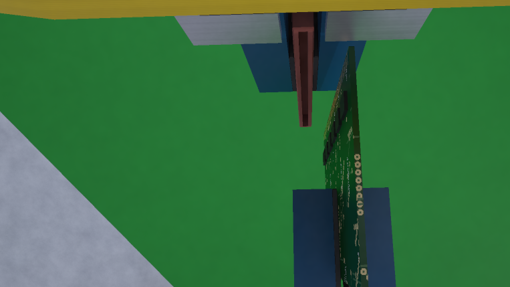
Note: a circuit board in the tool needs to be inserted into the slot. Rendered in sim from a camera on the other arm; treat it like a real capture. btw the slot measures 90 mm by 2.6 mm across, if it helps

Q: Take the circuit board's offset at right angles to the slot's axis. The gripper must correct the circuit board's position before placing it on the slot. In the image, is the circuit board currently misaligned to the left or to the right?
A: To the right

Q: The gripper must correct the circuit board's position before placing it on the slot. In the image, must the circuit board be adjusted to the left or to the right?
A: To the left

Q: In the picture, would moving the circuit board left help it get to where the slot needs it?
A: Yes

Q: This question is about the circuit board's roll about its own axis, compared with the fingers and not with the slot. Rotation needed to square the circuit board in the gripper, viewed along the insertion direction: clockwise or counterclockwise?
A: Counterclockwise

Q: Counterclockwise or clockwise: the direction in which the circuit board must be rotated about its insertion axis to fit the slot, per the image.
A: counterclockwise

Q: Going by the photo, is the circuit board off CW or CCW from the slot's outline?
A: It's off 2.1° CW.

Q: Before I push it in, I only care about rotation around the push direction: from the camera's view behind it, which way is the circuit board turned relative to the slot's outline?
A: Clockwise
